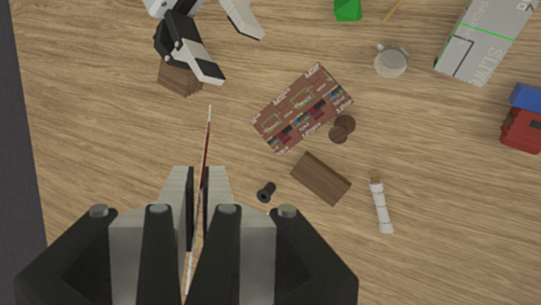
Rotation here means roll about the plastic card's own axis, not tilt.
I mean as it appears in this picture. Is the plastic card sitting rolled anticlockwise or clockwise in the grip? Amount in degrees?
clockwise, 8°
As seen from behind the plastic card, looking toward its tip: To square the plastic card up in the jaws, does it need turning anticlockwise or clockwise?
anticlockwise
